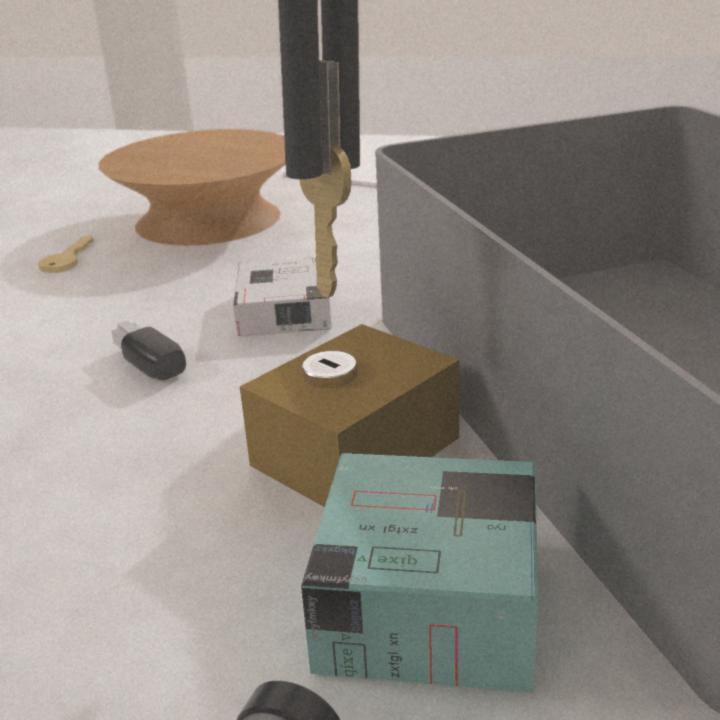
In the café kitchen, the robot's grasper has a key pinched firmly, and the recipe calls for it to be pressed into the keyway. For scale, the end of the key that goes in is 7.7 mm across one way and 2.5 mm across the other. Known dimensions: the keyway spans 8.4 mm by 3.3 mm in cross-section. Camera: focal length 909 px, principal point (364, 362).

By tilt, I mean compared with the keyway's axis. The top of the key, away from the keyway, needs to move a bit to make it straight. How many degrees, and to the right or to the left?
2° to the left
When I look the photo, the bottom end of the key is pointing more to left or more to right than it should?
left
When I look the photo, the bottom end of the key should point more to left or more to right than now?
right
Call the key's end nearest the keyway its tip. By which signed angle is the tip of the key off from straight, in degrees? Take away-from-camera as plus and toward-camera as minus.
-5°
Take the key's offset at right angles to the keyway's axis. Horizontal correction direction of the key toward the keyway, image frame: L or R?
L
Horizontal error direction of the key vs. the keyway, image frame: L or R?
R
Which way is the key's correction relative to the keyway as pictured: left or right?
Left
